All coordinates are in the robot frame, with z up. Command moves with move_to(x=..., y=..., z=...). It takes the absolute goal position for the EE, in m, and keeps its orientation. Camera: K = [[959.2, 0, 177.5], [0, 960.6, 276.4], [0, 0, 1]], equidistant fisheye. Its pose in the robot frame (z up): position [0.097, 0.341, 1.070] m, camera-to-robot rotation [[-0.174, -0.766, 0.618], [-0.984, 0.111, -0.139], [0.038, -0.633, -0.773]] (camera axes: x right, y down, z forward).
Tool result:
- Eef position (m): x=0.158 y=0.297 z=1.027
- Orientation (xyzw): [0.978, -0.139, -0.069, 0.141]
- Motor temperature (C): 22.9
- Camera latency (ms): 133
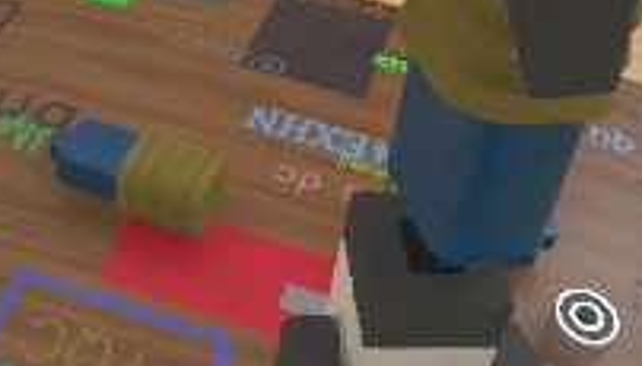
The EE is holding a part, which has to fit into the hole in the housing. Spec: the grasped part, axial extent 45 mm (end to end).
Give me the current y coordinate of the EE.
0.297 m
